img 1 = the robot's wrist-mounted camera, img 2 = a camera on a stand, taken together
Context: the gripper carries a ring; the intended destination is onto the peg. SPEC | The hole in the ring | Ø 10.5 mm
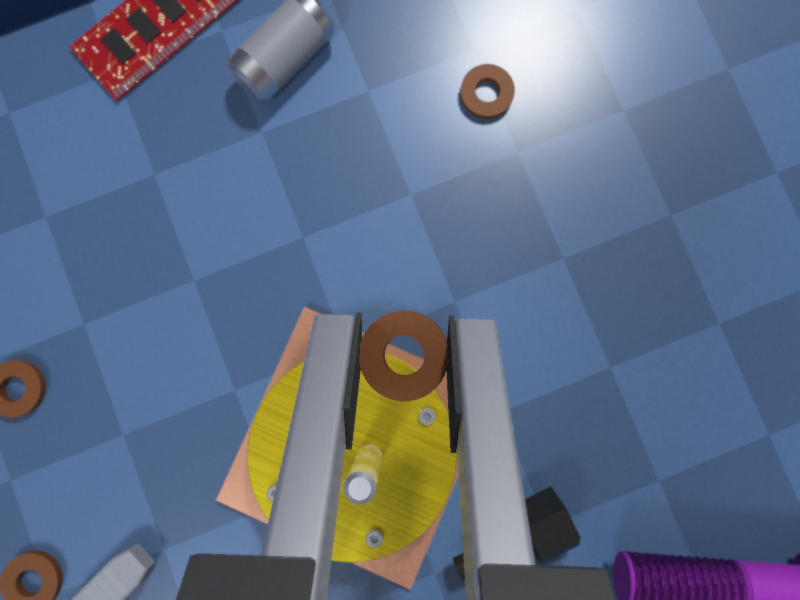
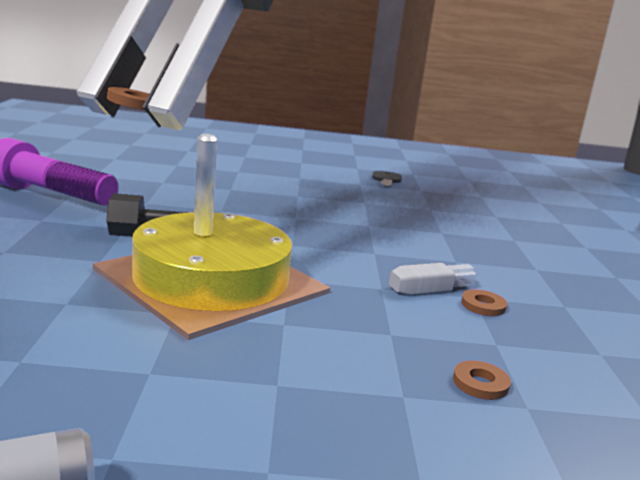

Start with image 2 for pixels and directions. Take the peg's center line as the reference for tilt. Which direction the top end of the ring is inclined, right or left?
It is inclined to the right.

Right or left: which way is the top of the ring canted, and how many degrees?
Right, 8.3 degrees

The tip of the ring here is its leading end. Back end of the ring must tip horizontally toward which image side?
Left

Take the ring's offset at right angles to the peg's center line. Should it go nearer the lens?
No

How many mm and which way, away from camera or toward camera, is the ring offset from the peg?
24.8 mm toward the camera.

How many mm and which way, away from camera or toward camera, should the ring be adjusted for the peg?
24.8 mm away from the camera.

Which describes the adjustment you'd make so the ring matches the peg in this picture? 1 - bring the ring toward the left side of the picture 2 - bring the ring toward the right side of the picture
2
